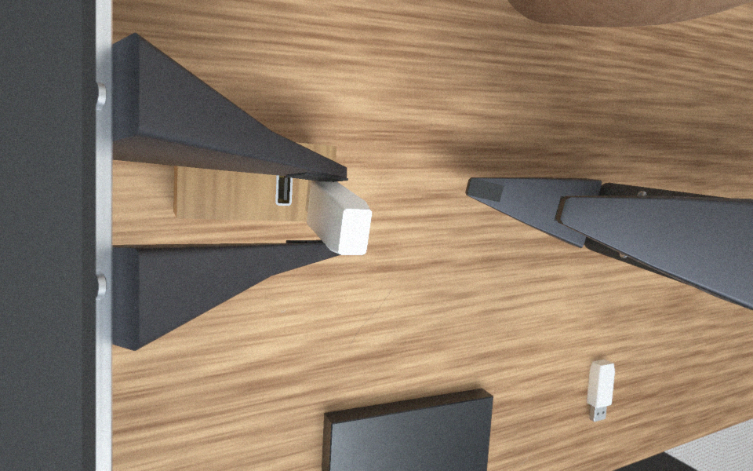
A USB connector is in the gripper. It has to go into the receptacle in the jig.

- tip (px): [312, 194]
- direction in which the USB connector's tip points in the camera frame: [-0.39, -0.31, 0.87]
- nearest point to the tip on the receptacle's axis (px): [312, 193]
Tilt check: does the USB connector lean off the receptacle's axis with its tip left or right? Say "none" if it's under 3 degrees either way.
none
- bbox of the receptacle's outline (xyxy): [277, 173, 290, 203]
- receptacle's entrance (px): [284, 188]
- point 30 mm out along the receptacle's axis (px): [303, 192]
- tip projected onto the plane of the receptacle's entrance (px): [284, 189]
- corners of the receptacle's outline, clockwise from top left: [278, 173], [290, 174], [289, 203], [277, 203]
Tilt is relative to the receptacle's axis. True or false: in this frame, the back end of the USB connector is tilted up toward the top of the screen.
False
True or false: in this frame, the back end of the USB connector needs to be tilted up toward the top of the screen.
True
